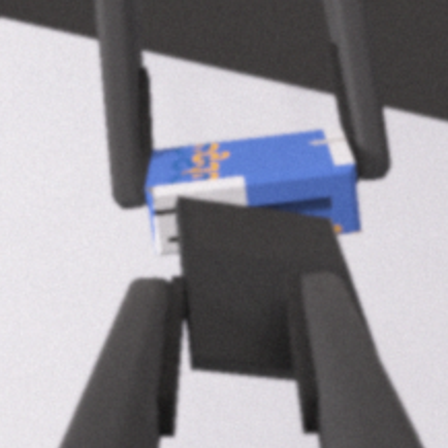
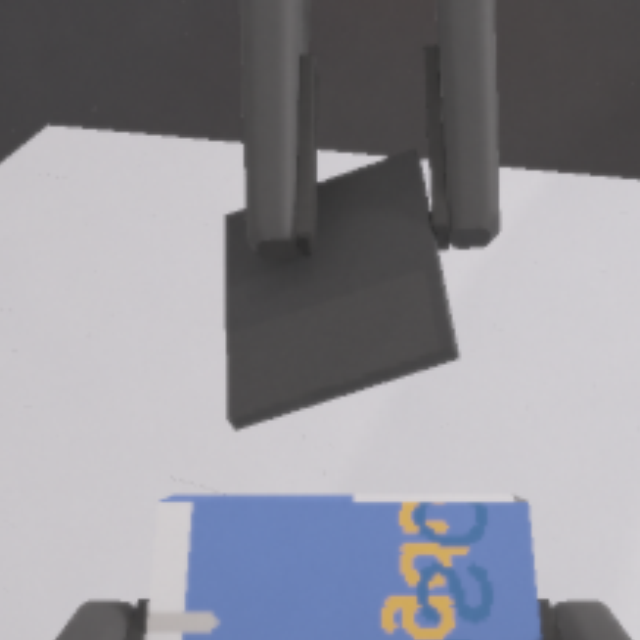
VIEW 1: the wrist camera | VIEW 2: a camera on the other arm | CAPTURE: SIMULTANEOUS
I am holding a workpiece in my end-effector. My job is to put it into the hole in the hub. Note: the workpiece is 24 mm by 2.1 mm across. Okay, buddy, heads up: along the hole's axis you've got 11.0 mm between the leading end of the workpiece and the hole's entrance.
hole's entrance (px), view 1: [257, 213]
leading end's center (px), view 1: [253, 211]
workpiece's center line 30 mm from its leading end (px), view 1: [287, 362]
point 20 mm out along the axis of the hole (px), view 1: [262, 271]
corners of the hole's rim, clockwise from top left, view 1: [180, 214], [331, 196], [333, 211], [183, 229]
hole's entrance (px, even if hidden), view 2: [338, 517]
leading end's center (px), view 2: [342, 390]
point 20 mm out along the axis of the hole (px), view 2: [339, 339]
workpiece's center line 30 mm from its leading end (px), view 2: [322, 198]
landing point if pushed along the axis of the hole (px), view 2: [342, 494]
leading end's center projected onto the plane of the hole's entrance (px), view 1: [251, 183]
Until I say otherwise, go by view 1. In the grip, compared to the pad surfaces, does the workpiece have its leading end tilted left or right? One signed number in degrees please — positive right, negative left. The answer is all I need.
-6
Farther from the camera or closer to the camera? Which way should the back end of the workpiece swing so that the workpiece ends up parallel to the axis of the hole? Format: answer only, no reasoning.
closer
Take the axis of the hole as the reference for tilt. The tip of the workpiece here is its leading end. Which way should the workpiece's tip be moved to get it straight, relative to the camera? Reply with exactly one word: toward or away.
away
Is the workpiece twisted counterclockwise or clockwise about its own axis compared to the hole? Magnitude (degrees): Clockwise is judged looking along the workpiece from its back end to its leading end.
clockwise, 21°
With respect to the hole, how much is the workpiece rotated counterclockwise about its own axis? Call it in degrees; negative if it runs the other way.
-21
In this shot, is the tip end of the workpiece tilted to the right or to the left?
It's tilted to the left.
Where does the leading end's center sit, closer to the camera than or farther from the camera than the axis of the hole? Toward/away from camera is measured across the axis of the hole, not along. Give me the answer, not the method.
closer
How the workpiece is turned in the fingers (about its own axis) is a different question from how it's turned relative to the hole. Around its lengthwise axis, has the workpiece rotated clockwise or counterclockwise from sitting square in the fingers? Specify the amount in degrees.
clockwise, 16°
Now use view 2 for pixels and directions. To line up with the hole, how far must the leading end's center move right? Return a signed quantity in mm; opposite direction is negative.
-0.3
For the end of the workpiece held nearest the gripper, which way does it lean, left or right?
left
